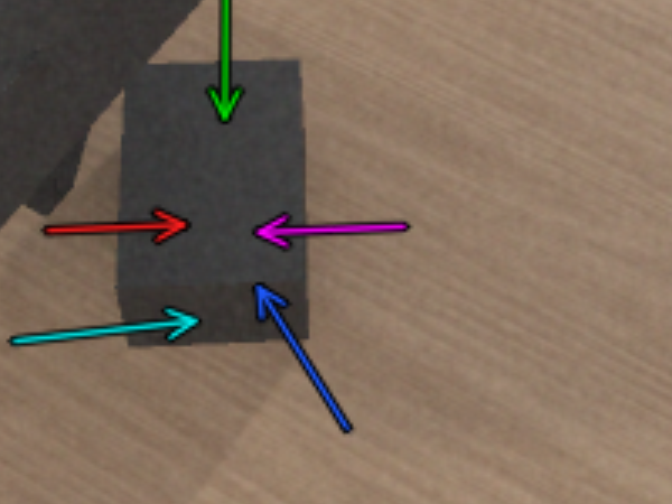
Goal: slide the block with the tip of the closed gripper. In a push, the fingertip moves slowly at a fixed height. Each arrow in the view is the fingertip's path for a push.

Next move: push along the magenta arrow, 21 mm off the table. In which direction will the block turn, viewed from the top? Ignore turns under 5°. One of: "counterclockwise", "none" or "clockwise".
clockwise
